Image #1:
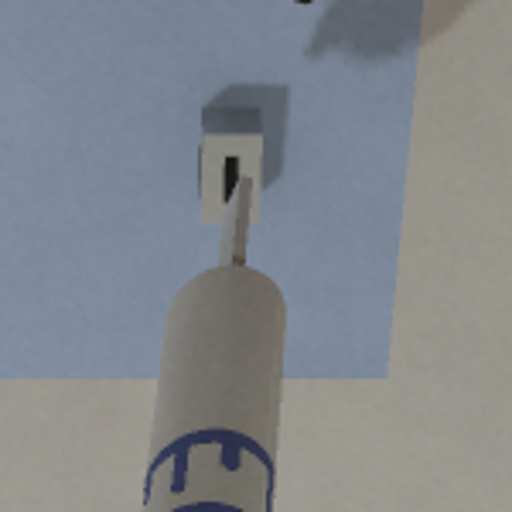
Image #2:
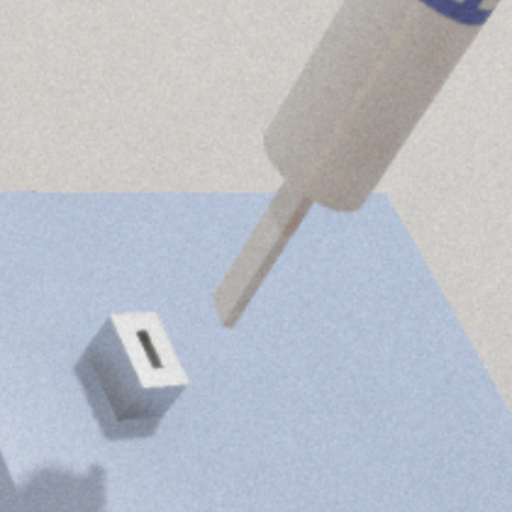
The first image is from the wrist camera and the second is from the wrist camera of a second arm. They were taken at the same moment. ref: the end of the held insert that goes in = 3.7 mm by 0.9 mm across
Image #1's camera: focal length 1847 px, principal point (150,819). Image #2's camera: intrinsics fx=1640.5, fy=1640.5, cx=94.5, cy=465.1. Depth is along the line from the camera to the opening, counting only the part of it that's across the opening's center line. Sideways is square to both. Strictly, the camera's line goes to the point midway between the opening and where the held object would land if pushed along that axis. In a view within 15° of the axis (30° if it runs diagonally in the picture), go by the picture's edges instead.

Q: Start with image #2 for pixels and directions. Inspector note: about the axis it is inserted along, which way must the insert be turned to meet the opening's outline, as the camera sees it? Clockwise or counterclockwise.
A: counterclockwise
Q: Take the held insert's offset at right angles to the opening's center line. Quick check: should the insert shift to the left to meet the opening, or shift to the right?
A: It should shift to the left.
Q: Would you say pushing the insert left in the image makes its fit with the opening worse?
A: No
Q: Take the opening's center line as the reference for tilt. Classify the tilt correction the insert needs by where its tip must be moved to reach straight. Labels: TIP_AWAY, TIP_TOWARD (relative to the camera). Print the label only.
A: TIP_AWAY
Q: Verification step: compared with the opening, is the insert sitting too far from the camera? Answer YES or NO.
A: NO
